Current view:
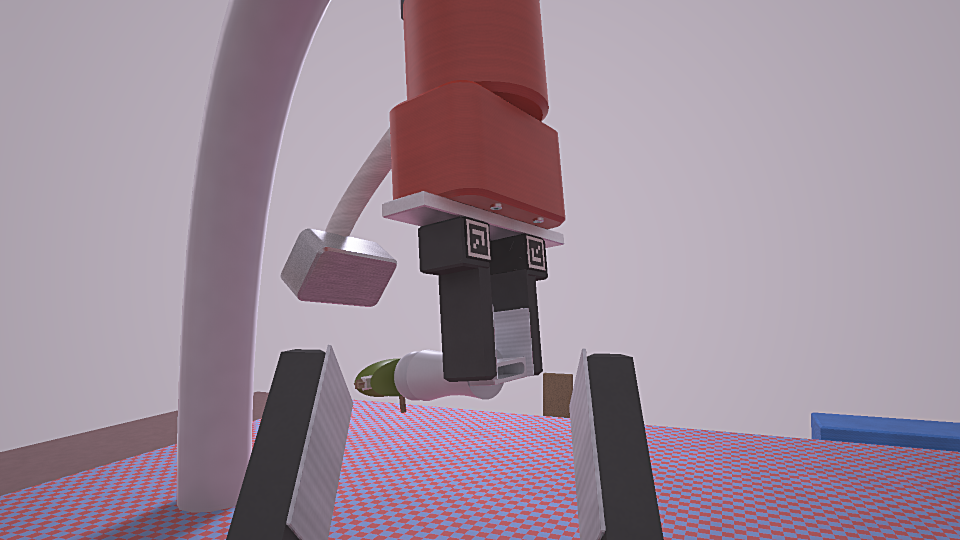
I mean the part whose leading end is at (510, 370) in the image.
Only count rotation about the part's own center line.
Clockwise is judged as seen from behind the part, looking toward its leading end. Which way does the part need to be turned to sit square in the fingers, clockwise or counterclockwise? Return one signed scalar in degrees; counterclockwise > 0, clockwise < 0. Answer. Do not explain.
5

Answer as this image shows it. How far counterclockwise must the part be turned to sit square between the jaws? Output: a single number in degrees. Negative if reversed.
-5
